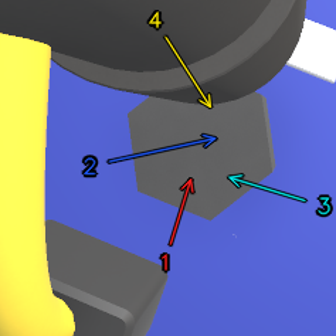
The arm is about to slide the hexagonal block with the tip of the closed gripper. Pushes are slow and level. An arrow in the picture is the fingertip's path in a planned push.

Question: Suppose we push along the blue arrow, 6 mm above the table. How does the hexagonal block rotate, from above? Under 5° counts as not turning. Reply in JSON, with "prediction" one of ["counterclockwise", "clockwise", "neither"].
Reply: {"prediction": "neither"}
